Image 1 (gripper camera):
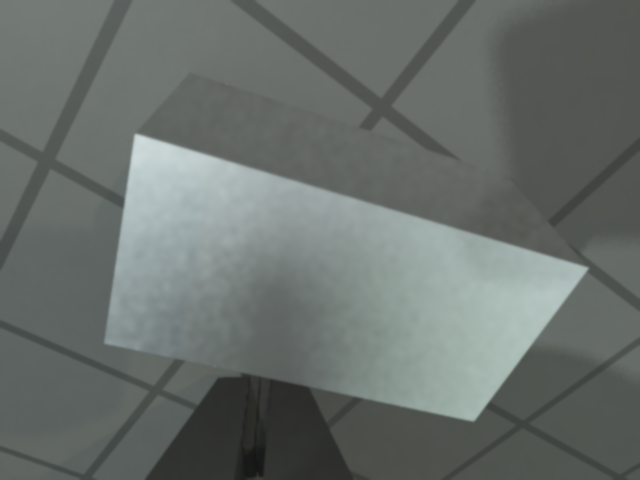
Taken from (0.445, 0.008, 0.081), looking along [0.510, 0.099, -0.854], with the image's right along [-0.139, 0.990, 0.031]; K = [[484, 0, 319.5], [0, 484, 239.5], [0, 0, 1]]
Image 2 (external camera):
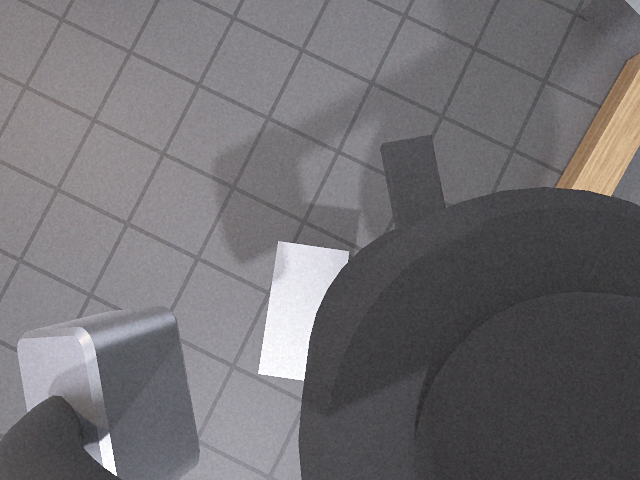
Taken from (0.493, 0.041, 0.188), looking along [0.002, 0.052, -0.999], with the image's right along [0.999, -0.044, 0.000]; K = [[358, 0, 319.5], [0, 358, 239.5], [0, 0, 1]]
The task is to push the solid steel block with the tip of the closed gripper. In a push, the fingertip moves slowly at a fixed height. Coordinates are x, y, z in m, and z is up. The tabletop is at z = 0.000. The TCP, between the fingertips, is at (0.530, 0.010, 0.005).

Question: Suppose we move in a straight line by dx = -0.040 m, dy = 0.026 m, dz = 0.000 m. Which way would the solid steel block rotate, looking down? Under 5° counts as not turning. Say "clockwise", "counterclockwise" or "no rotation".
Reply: counterclockwise
